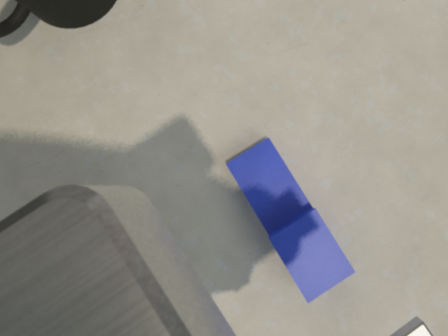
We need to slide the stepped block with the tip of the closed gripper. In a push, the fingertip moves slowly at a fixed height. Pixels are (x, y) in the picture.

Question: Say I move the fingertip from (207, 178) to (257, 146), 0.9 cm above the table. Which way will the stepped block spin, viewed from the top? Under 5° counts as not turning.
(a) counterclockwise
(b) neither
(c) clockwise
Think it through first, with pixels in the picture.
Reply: In the picture, it goes mostly right.
The center of mass is at (294, 227).
The push's line passes above the center of mass.
Pushing right, above the center of mass, turns it clockwise.
Answer: c
